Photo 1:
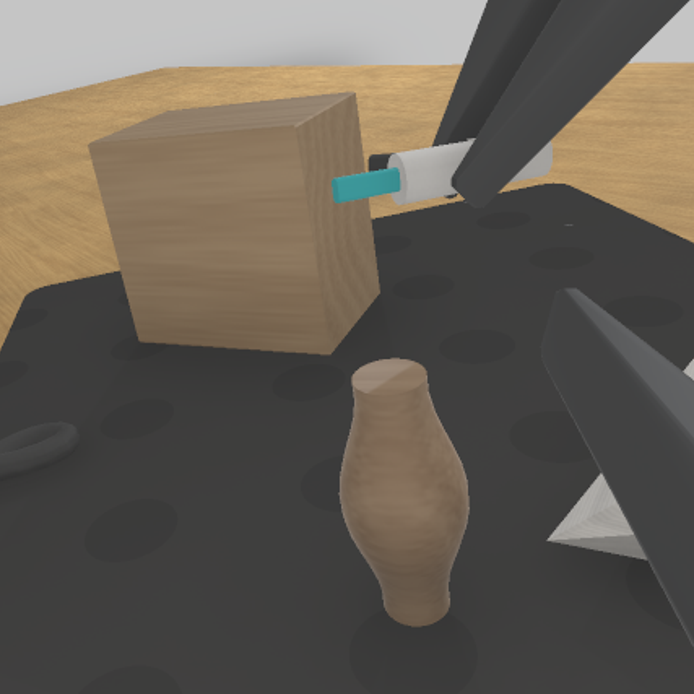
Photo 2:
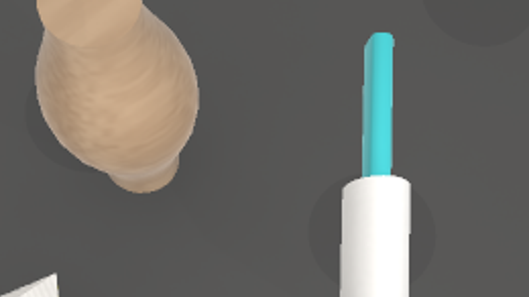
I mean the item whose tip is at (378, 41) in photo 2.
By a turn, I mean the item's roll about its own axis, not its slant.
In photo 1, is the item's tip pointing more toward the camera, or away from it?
toward

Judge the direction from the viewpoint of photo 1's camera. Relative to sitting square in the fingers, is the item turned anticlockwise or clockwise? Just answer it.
anticlockwise

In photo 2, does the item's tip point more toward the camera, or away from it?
away

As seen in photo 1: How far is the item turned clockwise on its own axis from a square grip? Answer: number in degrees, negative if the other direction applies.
-14.2
